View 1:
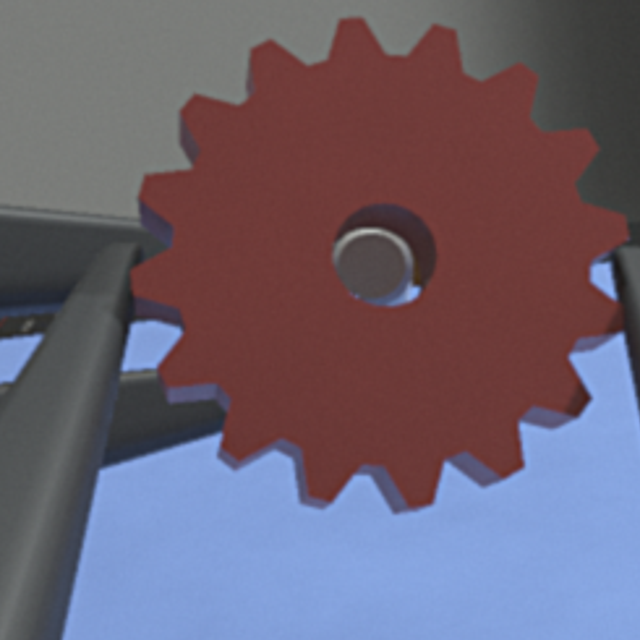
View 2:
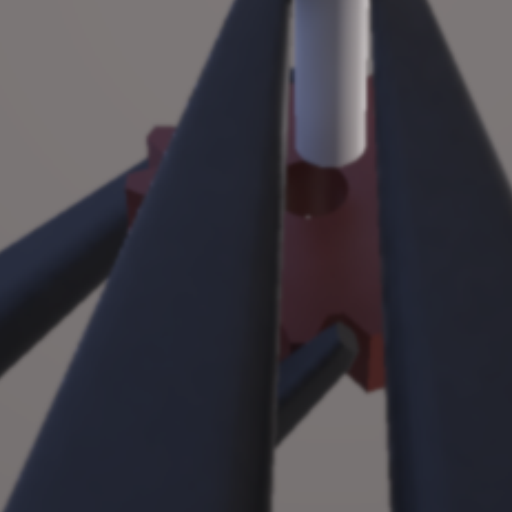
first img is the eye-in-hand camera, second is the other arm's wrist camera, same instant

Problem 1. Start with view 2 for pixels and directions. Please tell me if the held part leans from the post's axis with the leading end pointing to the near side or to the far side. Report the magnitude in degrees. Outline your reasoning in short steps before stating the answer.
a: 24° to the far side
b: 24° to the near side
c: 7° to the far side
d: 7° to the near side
Leading end at (310, 188)
10 mm back along its center line: (309, 240)
If it were straight, that would be at (310, 247)
The difference has a component of 6.2 px to the far side
At about 5.28 px/mm, that's 6.2 / 5.28 = 1.2 mm
Its tail end leans asin(1.2 / 10) = 7° that way, so its leading end points to the near side
=> d
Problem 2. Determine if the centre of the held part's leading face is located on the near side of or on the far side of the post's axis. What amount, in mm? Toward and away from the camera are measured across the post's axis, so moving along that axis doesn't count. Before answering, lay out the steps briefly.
View 2: leading end at (310, 188), post at (329, 149)
View 1: leading end at (371, 277), post at (371, 265)
Let g be the gap along the axis, d the offset away from view 2's camera, and s the offset to the right in view 2
s ≈ -2.5 mm
In view 2 it looks 4.9 mm out along the axis: 0.78 g - 0.62 d - 0.01 s = 4.9
In view 1 it looks 0.0 mm across the axis (right is positive): 1.0 d - 0.1 s = 0.0
Solving: g = 6.1 mm, d = -0.2 mm
=> Near side, 0.2 mm
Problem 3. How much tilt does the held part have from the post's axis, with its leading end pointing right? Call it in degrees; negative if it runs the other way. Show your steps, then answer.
Leading end at (310, 188)
10 mm back along its center line: (309, 240)
If it were straight, that would be at (310, 247)
The difference has a component of 1.1 px left
At about 7.58 px/mm, that's 1.1 / 7.58 = 0.1 mm
Its tail end leans asin(0.1 / 10) = 1° that way, so its leading end points right
=> 1
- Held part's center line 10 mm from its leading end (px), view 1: (384, 255)
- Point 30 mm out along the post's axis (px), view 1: (371, 190)
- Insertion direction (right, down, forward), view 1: [0.00, 0.22, 0.98]
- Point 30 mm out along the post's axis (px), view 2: (328, 324)
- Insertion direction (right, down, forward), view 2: [0.01, -0.88, -0.48]
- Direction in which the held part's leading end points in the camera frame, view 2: [0.02, -0.82, -0.58]
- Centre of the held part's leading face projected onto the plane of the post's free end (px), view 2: (310, 150)
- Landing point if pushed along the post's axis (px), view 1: (371, 289)
